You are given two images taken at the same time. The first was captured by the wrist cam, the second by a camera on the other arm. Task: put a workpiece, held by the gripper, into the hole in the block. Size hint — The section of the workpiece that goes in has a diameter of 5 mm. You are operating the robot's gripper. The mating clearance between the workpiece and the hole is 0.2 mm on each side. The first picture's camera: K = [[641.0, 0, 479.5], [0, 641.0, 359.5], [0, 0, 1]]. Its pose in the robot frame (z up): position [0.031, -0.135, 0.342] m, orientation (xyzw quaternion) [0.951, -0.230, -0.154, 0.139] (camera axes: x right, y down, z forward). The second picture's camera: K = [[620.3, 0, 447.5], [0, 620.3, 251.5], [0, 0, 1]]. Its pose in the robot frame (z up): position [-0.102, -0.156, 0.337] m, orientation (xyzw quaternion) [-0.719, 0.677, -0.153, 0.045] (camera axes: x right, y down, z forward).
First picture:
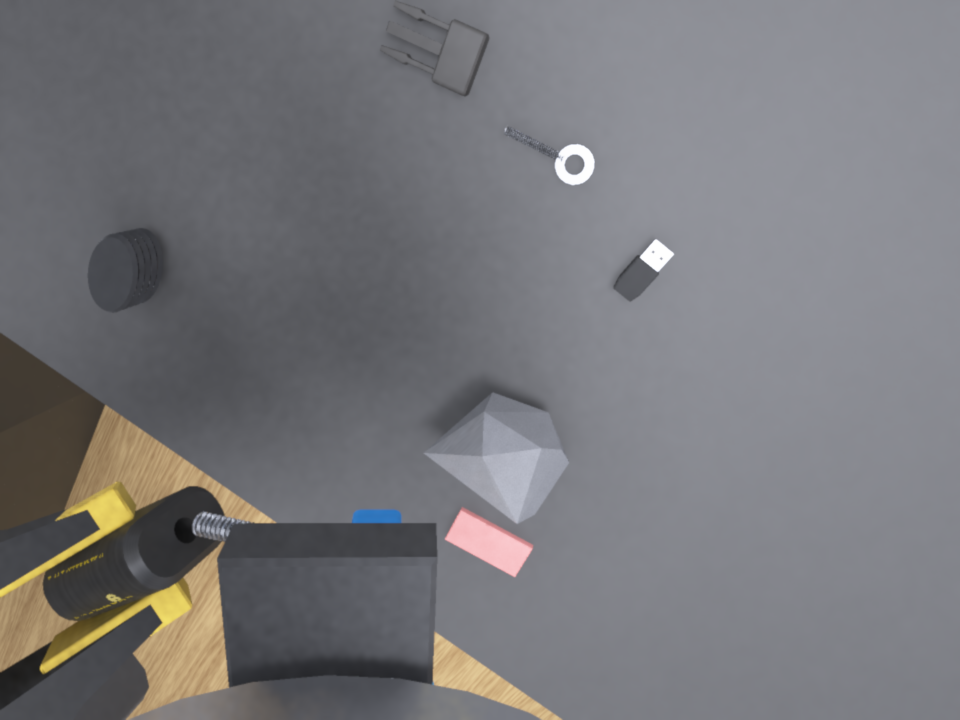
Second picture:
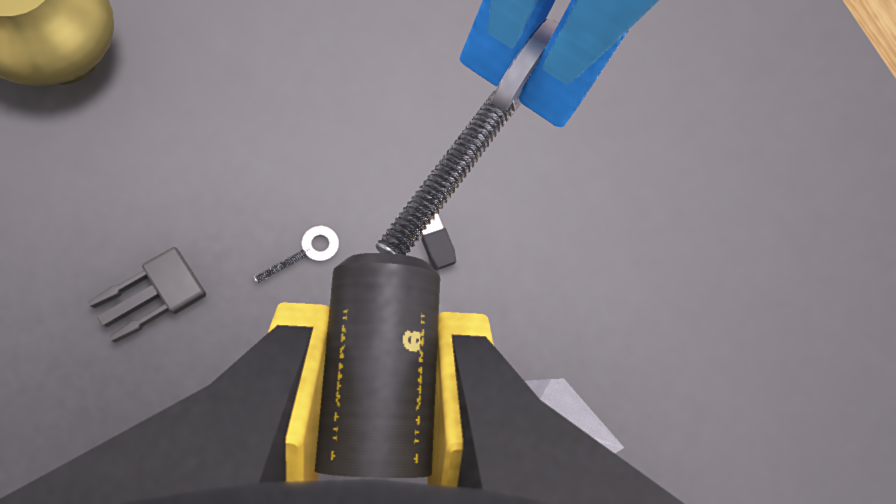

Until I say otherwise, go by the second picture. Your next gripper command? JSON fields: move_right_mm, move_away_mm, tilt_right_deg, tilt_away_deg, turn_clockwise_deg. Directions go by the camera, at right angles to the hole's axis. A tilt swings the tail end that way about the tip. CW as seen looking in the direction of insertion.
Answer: {"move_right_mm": -0.1, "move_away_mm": -1.1, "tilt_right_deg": -32, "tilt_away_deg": -1, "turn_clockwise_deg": 0}
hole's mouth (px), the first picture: [185, 530]
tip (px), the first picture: [199, 523]
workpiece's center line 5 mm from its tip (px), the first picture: [221, 528]
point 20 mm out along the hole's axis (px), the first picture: [255, 500]
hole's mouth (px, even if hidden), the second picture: [385, 272]
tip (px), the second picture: [387, 255]
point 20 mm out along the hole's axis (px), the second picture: [394, 148]
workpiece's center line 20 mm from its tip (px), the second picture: [461, 157]
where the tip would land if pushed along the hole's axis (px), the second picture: [386, 274]
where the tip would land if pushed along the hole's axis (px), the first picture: [189, 527]
